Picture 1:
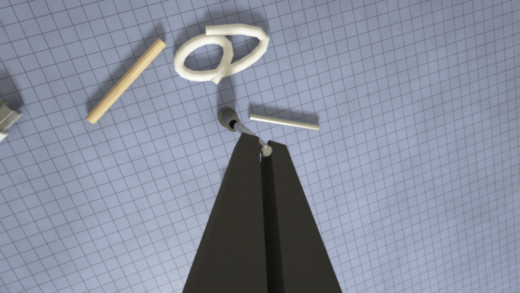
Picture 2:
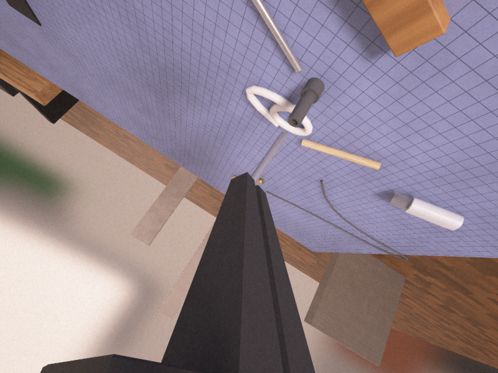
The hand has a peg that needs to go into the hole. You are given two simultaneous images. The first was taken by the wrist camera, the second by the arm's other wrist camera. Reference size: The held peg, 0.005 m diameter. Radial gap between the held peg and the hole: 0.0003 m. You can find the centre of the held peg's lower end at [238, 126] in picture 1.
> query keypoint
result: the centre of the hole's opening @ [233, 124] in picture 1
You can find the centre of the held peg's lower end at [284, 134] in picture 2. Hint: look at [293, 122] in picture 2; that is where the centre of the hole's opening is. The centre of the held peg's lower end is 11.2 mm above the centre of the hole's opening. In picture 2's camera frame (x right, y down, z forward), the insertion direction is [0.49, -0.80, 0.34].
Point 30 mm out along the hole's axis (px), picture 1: [242, 133]
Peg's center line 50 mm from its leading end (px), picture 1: [263, 148]
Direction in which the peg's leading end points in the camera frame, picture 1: [-0.28, -0.25, 0.93]
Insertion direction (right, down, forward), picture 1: [-0.22, -0.23, 0.95]
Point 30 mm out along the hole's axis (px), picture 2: [272, 156]
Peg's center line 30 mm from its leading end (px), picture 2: [261, 168]
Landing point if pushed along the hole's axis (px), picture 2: [292, 121]
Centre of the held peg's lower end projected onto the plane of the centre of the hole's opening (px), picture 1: [235, 122]

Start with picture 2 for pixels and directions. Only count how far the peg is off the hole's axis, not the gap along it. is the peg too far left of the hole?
yes

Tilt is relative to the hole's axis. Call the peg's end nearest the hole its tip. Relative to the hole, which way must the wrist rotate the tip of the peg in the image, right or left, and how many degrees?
Left, 3 degrees

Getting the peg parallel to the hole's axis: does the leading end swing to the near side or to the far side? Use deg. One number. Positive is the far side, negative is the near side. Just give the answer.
-3

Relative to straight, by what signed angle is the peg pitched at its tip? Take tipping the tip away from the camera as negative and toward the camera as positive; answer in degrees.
-3°

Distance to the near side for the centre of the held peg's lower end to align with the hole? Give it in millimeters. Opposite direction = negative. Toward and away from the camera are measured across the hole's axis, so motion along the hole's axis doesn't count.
0
